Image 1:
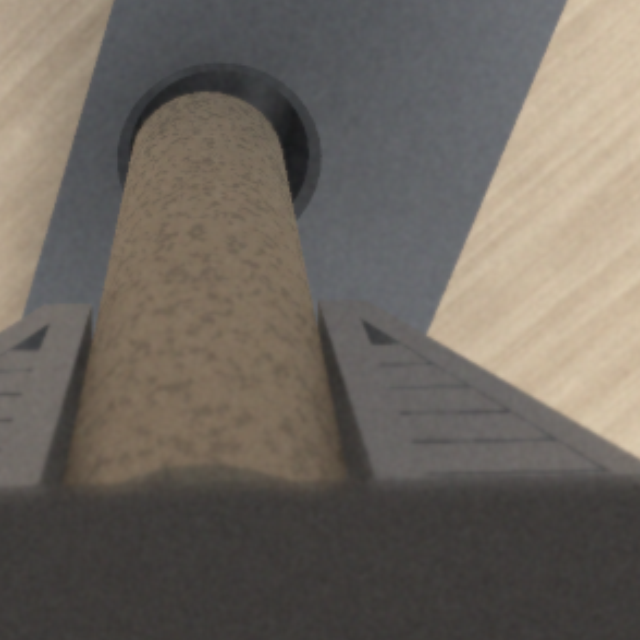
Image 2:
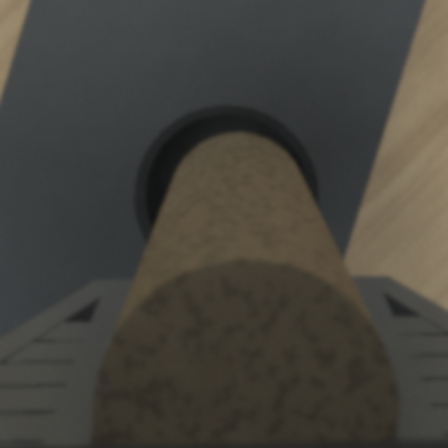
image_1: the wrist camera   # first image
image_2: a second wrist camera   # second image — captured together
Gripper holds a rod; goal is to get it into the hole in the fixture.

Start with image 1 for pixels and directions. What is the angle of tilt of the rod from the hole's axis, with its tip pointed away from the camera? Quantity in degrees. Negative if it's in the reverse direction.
-1
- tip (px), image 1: (207, 164)
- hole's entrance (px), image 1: (219, 161)
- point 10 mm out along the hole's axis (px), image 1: (221, 189)
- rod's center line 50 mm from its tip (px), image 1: (206, 384)
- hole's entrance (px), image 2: (226, 197)
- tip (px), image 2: (237, 200)
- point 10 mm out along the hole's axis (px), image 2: (225, 211)
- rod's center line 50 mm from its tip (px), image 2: (242, 305)
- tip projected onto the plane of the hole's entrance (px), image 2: (237, 198)
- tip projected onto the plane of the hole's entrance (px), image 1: (206, 159)
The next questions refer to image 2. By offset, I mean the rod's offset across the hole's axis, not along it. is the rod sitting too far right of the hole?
yes
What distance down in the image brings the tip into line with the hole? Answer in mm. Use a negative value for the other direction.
-0.2
